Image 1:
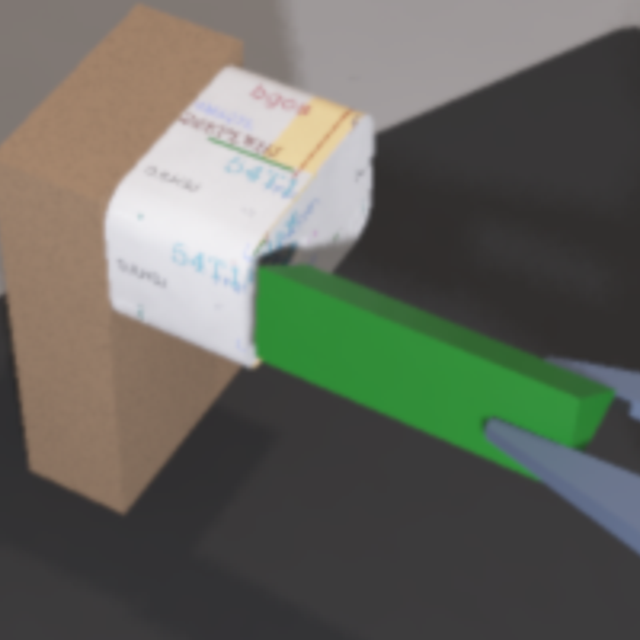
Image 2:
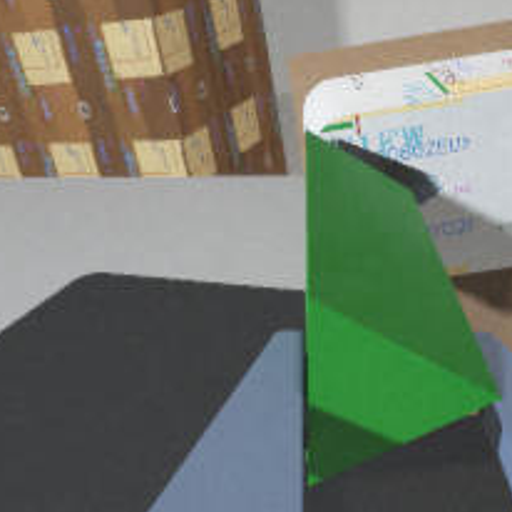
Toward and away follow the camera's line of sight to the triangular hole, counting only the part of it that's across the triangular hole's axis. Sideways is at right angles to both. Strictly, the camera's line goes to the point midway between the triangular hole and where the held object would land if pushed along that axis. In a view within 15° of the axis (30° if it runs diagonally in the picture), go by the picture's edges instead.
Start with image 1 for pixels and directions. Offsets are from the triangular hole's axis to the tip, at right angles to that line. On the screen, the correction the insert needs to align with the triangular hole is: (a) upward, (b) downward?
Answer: (a) upward

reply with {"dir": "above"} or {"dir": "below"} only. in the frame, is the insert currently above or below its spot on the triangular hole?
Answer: {"dir": "below"}

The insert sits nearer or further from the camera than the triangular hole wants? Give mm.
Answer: Nearer, 11 mm.

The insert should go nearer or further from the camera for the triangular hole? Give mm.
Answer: Further, 11 mm.

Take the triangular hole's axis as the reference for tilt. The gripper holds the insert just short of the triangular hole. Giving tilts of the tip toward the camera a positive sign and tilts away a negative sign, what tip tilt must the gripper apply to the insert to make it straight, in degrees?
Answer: +3°

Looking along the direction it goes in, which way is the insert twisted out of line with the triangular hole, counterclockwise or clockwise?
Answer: It's twisted 8° clockwise out of line.

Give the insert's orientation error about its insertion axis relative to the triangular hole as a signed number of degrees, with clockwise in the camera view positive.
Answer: 8°
